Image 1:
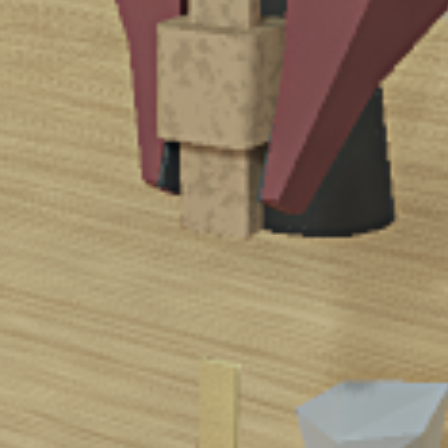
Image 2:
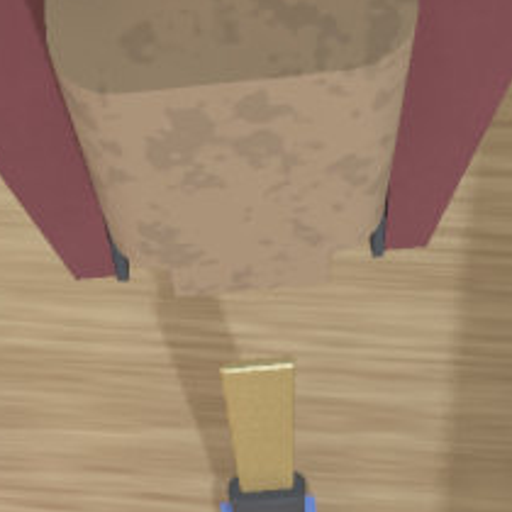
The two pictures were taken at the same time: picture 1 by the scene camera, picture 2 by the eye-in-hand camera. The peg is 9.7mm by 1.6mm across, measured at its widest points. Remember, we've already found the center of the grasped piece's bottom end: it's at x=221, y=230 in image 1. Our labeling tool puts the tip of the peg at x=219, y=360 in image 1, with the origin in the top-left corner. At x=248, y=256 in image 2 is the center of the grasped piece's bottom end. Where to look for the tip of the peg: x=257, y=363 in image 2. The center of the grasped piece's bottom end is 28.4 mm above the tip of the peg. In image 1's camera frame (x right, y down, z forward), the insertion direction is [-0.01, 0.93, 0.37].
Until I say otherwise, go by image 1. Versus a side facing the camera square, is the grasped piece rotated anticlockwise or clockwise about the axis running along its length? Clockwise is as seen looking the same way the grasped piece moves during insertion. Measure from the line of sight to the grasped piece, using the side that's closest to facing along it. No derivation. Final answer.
clockwise
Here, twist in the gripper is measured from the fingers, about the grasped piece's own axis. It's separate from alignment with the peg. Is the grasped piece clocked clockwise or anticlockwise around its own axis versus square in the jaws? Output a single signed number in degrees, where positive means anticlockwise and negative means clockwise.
0.0
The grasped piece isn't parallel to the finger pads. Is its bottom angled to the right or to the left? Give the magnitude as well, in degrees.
0.0°
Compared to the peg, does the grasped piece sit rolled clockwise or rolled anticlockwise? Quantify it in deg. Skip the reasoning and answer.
0.0°
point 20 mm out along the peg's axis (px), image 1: x=221, y=269
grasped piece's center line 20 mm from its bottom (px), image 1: x=223, y=134
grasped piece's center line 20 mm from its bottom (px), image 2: x=239, y=139
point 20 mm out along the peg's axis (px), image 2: x=251, y=294
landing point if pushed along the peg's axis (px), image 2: x=257, y=363
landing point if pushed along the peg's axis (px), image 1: x=219, y=360
